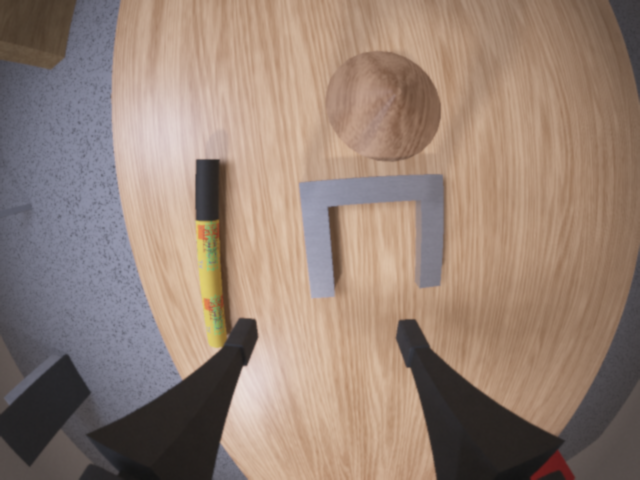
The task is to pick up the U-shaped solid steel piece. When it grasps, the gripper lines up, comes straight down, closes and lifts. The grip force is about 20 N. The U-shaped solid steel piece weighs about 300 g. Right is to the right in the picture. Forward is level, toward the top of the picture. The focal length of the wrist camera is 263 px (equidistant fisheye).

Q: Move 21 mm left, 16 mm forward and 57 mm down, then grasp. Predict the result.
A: It's held firmly, and lifts cleanly.

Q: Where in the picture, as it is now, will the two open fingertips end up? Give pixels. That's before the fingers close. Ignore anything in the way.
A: (246, 259) and (348, 261)

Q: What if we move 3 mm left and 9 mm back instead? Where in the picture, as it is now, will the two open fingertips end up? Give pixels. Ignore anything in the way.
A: (255, 342) and (389, 344)

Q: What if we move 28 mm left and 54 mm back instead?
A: (226, 393) and (336, 402)
